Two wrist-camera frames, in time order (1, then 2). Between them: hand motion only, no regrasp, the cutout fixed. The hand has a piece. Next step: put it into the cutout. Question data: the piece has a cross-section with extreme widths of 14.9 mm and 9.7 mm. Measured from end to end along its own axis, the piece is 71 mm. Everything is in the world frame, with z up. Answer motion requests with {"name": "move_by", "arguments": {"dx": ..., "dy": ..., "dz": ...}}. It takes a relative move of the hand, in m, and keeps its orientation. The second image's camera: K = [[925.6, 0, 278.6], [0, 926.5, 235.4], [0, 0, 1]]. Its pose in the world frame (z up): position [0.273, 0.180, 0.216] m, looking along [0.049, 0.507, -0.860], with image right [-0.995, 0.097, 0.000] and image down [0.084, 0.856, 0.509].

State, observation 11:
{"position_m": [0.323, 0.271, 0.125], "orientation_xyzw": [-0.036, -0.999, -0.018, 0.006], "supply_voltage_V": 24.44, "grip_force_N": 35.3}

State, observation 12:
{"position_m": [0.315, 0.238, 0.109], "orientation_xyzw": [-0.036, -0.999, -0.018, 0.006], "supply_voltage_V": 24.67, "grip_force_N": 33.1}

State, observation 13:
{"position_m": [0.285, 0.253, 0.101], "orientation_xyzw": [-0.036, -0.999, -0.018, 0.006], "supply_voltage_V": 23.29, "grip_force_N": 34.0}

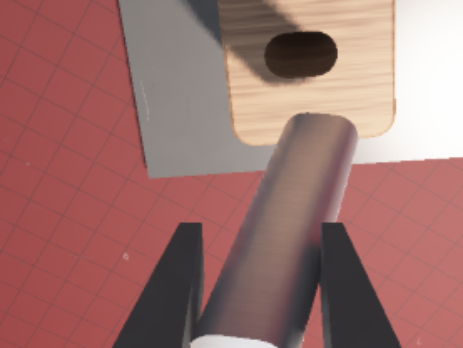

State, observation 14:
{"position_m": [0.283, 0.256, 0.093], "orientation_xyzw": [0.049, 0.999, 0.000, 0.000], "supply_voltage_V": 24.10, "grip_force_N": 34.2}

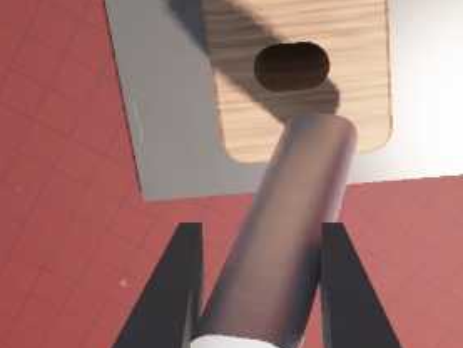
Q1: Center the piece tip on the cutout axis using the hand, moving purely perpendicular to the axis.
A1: {"name": "move_by", "arguments": {"dx": 0.005, "dy": -0.012, "dz": 0.000}}
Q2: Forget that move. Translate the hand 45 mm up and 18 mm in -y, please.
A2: {"name": "move_by", "arguments": {"dx": 0.000, "dy": -0.018, "dz": 0.045}}
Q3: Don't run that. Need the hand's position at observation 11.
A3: [0.323, 0.271, 0.125]
